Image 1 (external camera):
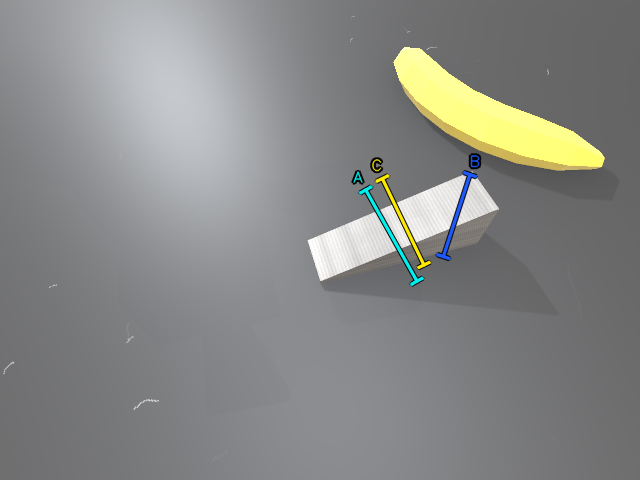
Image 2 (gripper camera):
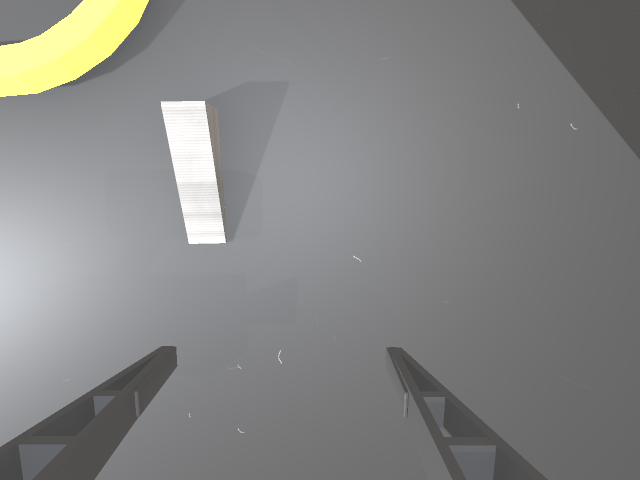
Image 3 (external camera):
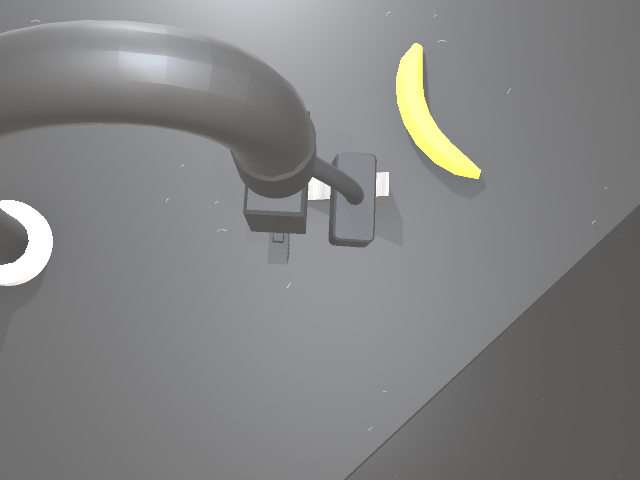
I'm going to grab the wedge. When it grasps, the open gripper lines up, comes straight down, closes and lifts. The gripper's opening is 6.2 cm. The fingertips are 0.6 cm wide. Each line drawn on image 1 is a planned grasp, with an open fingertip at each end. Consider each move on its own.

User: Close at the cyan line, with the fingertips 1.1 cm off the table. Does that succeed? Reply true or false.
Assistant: true

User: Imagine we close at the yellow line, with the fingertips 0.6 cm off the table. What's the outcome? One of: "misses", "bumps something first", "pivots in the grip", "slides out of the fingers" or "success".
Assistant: success
